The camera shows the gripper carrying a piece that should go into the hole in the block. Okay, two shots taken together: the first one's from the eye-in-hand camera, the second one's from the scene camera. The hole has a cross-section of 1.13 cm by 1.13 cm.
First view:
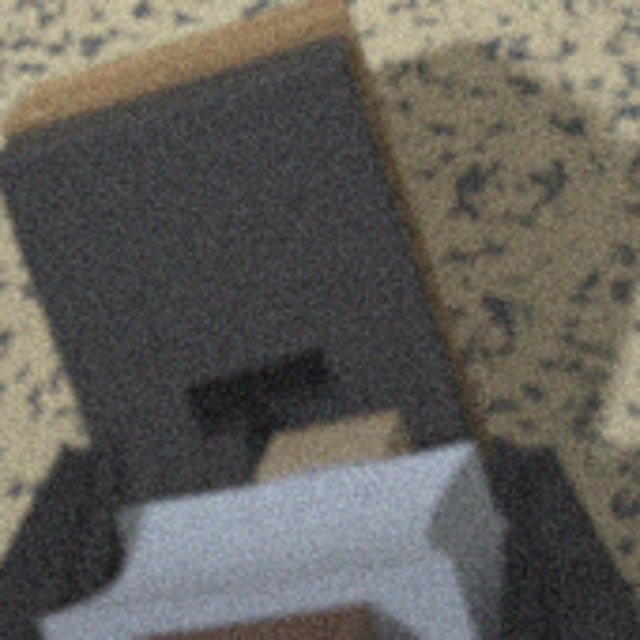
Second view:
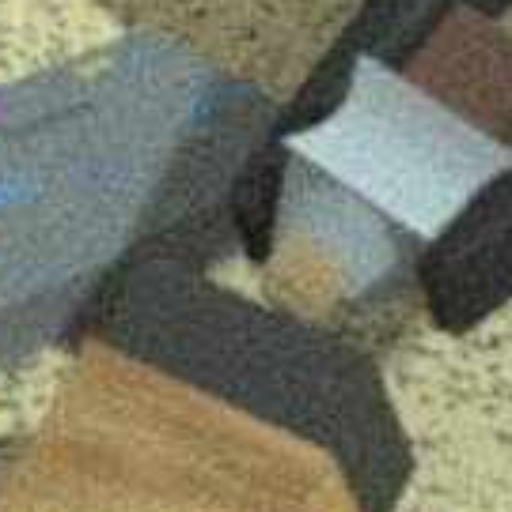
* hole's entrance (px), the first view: (276, 432)
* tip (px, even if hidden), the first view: (358, 467)
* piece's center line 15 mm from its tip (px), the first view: (325, 557)
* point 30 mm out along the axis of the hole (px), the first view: (270, 589)
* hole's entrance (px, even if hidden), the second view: (299, 380)
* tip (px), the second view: (286, 317)
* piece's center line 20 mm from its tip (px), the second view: (384, 202)
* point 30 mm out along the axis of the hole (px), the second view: (407, 181)
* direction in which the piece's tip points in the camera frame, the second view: [-0.65, 0.73, -0.18]
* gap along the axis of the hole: 7 mm
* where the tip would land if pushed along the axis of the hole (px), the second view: (259, 366)
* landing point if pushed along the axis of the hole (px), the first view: (356, 434)
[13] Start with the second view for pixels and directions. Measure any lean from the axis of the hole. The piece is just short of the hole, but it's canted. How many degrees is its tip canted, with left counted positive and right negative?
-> +11.2°
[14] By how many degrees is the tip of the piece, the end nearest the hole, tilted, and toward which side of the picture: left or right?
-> 11.2° to the left
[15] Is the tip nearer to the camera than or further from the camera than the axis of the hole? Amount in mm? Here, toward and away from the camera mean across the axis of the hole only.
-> 4 mm further
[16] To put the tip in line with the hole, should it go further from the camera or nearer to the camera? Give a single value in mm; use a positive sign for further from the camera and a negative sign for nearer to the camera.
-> -4
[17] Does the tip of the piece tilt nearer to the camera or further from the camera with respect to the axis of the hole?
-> further
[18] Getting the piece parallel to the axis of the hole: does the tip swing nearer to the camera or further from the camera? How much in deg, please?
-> 2.6° nearer
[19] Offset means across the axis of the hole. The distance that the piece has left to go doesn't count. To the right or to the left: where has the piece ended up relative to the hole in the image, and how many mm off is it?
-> To the left, 5 mm
